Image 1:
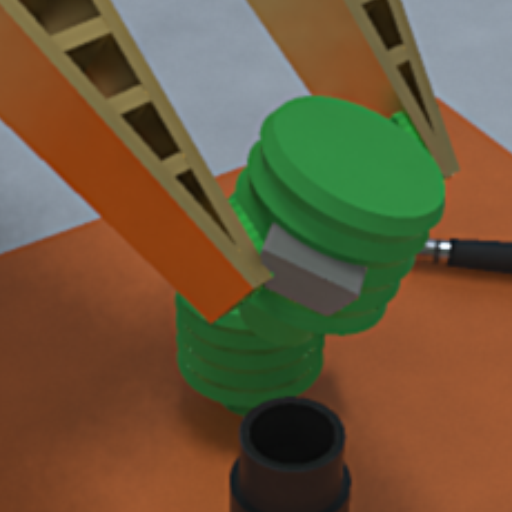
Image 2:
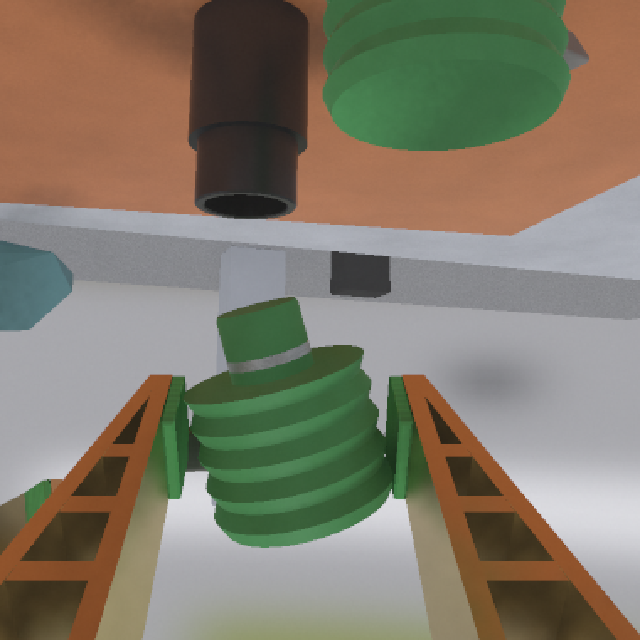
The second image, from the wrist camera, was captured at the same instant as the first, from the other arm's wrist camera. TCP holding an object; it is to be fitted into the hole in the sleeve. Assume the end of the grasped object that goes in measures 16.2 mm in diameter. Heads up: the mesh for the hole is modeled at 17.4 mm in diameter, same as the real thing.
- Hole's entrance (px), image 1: (292, 432)
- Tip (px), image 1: (275, 317)
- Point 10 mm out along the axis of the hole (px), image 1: (293, 395)
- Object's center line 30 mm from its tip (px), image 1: (338, 197)
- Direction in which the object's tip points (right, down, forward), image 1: [-0.37, 0.65, 0.67]
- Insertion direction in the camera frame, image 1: [-0.02, 0.69, 0.73]
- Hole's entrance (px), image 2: (245, 207)
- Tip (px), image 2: (256, 307)
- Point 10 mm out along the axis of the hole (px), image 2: (244, 253)
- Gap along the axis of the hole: 22 mm
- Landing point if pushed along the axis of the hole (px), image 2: (259, 194)
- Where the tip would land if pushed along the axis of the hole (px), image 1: (272, 401)
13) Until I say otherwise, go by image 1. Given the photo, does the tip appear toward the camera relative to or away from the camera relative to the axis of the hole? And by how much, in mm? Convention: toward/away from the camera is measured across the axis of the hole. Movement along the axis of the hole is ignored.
Away, 9 mm
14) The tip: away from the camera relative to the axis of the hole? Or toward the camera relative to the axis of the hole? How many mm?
Away, 9 mm
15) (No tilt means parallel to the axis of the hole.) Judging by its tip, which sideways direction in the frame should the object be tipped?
Right
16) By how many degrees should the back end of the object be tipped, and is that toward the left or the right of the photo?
21°, toward the left.
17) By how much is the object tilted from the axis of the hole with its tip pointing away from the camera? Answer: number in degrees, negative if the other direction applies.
-1
